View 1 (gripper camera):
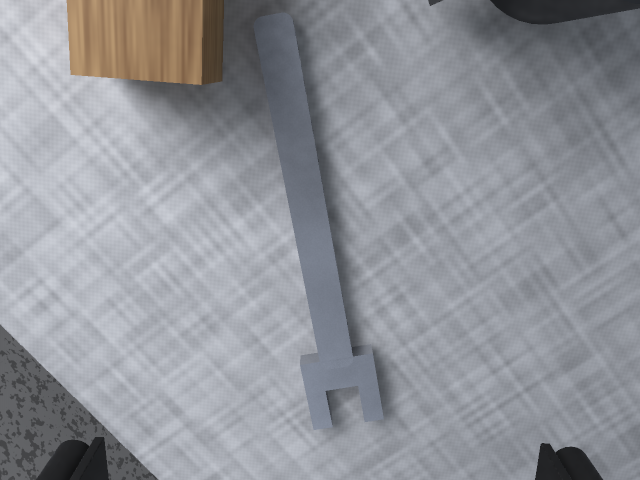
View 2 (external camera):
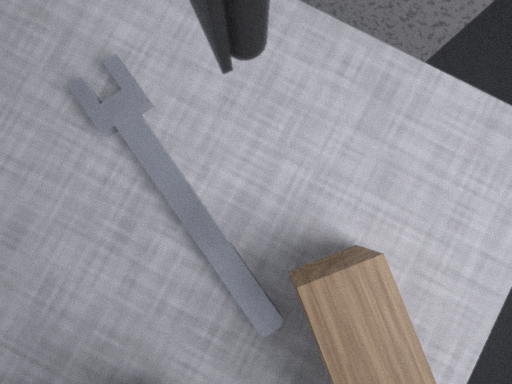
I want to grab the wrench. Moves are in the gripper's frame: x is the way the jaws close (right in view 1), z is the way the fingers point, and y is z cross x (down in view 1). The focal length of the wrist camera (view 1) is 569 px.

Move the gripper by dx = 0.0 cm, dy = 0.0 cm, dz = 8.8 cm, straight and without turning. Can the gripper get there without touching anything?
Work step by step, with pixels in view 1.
Path of the gripper's tip: [322, 477] to [320, 317]
Height above the table: 17.0 cm to 8.3 cm
Nothing is in the way.
Answer: Yes

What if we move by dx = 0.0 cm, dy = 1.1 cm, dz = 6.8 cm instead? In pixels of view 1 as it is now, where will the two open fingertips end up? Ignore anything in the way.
[179, 367] and [459, 372]

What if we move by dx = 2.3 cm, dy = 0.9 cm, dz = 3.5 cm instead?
[230, 420] and [563, 425]

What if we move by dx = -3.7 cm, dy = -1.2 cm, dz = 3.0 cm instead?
[6, 360] and [364, 366]

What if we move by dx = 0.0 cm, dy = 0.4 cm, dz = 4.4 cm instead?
[160, 387] and [480, 392]

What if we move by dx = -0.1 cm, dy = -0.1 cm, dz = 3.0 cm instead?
[143, 398] and [491, 403]
